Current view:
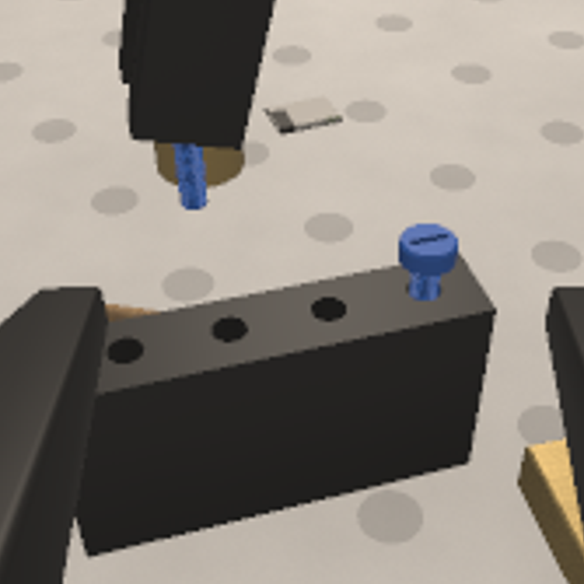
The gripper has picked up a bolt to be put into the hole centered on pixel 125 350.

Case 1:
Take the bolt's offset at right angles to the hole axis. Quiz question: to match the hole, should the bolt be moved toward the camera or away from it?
Toward it
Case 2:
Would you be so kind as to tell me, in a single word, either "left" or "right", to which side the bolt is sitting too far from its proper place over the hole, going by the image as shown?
right
